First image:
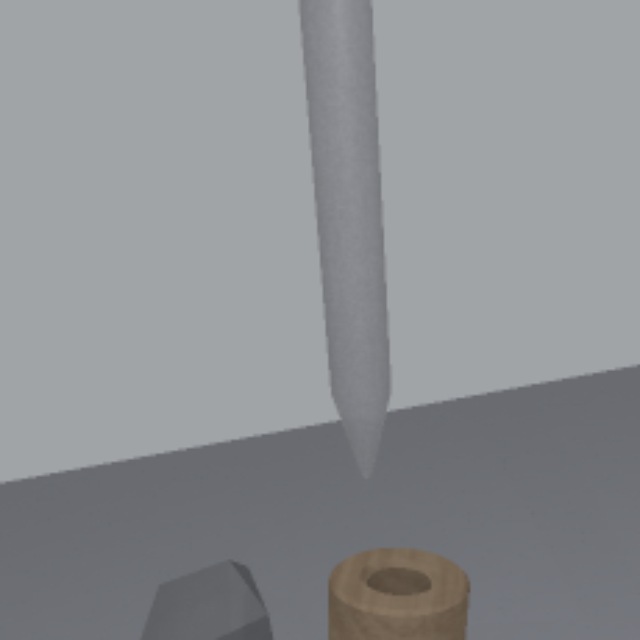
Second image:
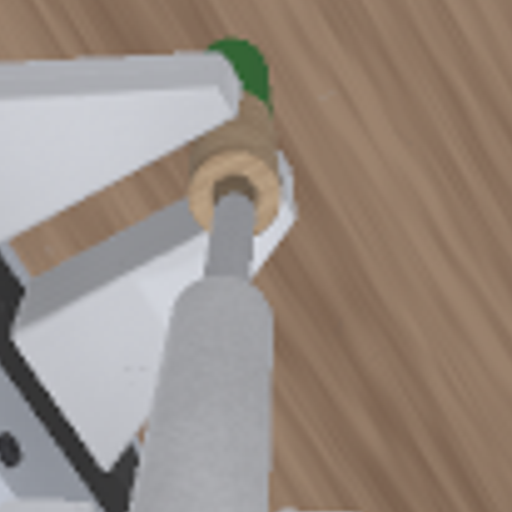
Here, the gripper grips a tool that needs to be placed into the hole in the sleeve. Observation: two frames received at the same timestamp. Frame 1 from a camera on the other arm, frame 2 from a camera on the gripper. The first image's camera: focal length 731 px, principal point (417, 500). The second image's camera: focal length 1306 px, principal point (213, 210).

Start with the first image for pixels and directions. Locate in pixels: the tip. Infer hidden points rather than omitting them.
(367, 477)

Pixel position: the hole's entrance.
(399, 575)

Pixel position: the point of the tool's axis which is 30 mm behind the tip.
(340, 70)

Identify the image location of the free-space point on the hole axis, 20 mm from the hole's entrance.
(409, 342)

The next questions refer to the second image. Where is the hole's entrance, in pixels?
(234, 198)

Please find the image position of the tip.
(236, 194)

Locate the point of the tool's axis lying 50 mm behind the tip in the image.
(215, 372)

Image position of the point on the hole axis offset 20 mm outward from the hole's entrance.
(236, 263)

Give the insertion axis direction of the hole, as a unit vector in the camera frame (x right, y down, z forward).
[0.01, -0.38, 0.93]

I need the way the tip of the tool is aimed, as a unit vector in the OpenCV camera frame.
[0.05, -0.31, 0.95]

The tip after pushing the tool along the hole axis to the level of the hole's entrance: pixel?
(236, 171)

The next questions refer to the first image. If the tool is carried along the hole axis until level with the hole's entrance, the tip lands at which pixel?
(364, 564)

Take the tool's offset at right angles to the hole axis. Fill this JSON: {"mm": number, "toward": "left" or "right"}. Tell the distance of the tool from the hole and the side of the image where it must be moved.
{"mm": 3.1, "toward": "right"}

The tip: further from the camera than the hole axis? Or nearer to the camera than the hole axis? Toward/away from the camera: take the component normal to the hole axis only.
further

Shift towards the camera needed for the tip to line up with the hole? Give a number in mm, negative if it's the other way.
+2.1

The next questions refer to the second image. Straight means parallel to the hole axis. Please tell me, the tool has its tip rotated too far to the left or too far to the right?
Too far to the right.

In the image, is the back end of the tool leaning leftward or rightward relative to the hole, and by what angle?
Leftward, 3°
